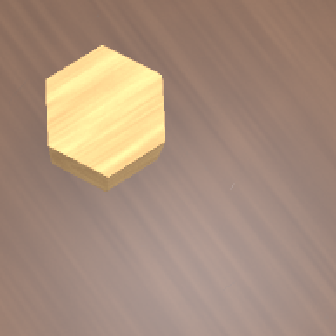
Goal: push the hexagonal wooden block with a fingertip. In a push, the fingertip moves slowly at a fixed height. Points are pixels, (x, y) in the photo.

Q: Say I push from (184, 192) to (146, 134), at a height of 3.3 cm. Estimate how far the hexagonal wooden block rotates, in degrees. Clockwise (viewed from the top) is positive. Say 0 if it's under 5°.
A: -13
